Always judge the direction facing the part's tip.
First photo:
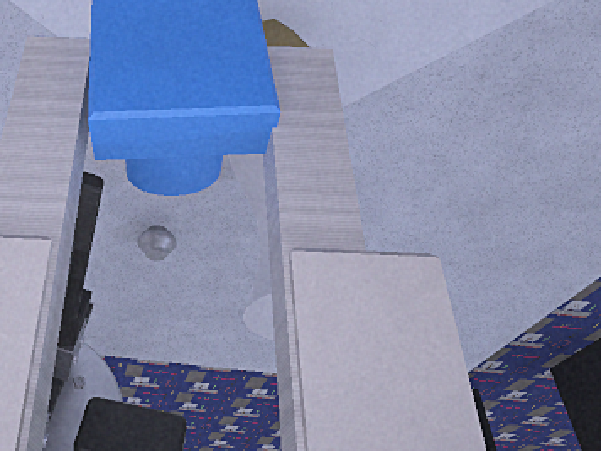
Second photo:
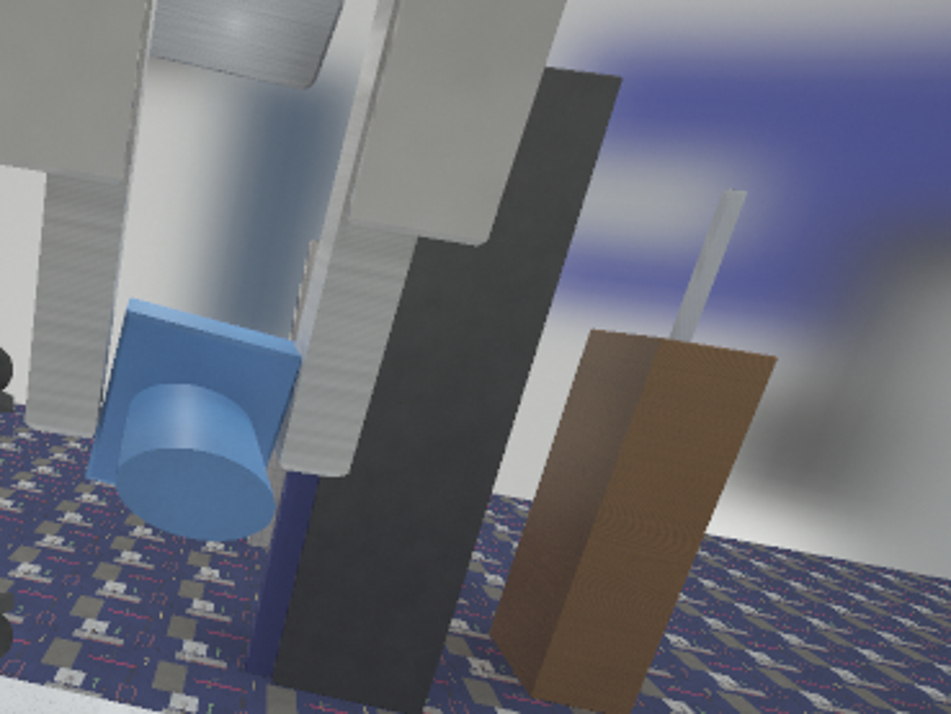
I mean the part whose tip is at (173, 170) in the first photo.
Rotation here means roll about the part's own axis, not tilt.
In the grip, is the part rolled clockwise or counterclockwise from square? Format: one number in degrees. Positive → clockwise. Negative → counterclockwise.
6

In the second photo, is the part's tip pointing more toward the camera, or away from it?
Toward
